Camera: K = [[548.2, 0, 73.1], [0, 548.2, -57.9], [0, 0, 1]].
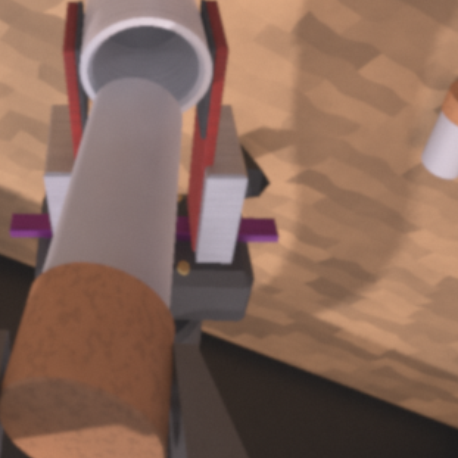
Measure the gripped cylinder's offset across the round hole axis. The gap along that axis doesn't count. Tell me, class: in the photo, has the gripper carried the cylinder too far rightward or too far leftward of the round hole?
It has carried it too far leftward.
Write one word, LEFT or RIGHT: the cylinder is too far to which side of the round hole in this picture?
LEFT
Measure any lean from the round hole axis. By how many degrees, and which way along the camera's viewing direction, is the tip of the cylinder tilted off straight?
3° away from the camera
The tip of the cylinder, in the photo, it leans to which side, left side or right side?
right
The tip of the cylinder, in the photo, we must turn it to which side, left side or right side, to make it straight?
left
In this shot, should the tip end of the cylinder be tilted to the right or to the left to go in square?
It should be tilted to the left.
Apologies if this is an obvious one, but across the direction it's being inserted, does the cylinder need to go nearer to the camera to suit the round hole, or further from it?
nearer
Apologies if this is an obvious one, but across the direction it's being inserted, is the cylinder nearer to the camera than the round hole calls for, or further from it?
further
